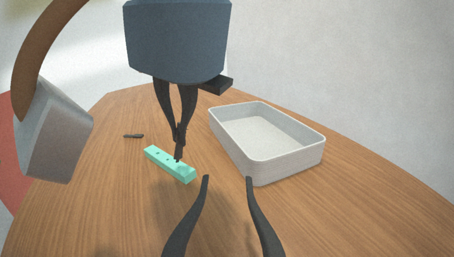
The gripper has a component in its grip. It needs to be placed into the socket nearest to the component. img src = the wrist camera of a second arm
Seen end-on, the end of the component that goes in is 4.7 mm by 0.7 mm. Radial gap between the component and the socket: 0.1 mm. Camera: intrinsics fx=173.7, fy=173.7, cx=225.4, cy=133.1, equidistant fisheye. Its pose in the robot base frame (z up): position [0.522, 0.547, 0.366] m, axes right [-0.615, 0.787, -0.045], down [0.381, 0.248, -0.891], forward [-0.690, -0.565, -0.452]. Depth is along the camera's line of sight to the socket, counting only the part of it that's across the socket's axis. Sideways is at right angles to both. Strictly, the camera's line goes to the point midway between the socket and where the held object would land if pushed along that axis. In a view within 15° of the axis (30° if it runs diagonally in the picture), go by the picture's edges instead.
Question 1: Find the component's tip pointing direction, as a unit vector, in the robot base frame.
[0.23, -0.16, -0.96]

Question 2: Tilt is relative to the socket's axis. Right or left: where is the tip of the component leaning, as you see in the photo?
left

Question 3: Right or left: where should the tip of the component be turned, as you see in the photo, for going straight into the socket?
right

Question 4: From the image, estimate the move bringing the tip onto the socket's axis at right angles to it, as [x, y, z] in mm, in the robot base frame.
[-1.2, -0.1, 0.0]
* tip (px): (177,162)
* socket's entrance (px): (179,166)
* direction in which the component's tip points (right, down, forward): [-0.22, 0.90, 0.36]
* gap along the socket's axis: 7.5 mm
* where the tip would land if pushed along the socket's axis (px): (178,167)
